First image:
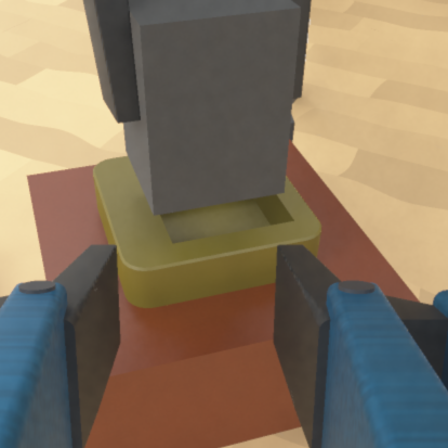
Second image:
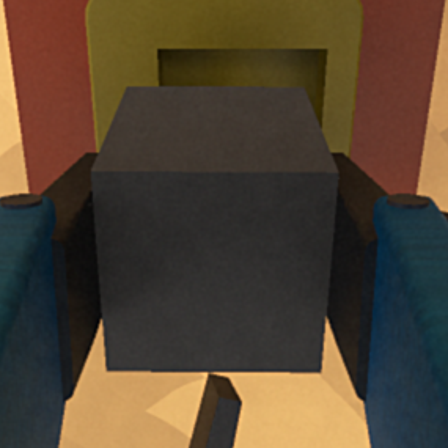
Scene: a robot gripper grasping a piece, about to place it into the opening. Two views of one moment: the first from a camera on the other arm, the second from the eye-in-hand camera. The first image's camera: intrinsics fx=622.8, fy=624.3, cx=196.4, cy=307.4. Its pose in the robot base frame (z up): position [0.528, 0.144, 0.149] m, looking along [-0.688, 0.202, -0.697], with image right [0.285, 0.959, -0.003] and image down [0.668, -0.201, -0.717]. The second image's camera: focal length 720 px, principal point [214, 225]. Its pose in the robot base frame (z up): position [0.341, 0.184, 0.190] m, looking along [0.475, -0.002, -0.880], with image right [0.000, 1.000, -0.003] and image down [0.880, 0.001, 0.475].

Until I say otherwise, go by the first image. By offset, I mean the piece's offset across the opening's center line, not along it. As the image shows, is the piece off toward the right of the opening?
No

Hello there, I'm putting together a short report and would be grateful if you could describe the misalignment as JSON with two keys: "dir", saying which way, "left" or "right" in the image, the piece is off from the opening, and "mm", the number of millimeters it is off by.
{"dir": "left", "mm": 3.8}
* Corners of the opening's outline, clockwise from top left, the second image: [157, 48], [327, 49], [316, 201], [162, 201]

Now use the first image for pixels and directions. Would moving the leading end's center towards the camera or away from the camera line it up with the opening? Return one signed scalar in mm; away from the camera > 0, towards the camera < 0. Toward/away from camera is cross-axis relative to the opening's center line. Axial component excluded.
5.2

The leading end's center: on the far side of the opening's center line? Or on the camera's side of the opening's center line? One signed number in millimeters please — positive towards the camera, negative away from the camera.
5.2
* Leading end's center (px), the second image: [215, 169]
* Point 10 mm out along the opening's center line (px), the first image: [215, 164]
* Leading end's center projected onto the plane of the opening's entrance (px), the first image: [200, 207]
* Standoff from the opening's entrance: 11.2 mm

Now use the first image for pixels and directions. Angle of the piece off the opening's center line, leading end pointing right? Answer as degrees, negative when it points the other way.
0.7
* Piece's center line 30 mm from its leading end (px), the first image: [199, 48]
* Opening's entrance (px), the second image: [240, 129]

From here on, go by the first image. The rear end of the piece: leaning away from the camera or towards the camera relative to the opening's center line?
Away

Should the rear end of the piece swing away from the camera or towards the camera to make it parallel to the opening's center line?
Towards
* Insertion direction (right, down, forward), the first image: [0.00, 0.72, 0.70]
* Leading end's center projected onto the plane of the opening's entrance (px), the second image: [215, 146]
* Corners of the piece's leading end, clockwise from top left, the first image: [125, 151], [240, 133], [284, 192], [153, 215]
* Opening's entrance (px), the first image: [215, 196]
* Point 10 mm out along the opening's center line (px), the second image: [242, 148]
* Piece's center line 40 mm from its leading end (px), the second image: [214, 274]
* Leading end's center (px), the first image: [200, 170]
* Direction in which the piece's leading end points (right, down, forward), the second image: [0.00, -0.44, 0.90]
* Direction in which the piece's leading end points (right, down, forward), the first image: [0.02, 0.74, 0.67]

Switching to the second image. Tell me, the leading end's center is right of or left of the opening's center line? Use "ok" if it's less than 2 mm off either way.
Left

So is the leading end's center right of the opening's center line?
No
